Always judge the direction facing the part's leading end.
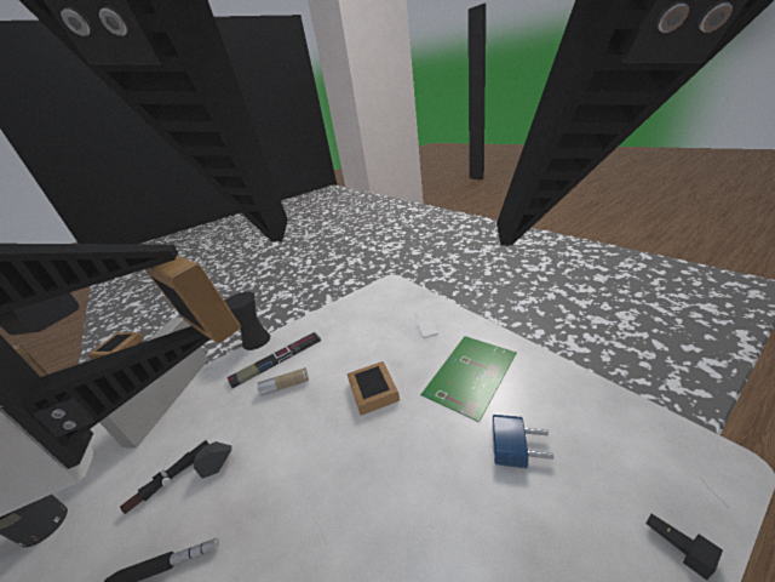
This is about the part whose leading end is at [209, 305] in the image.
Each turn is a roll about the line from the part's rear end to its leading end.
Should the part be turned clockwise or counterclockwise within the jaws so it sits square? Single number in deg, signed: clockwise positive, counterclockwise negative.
6
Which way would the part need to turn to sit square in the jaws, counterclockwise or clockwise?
clockwise
